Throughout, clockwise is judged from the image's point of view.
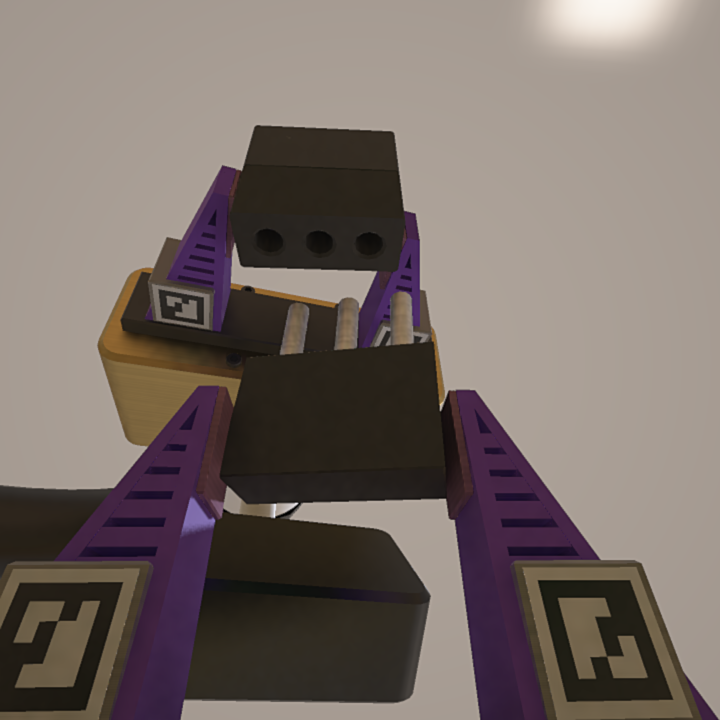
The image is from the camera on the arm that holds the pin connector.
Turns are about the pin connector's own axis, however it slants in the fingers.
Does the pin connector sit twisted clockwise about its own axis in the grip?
No
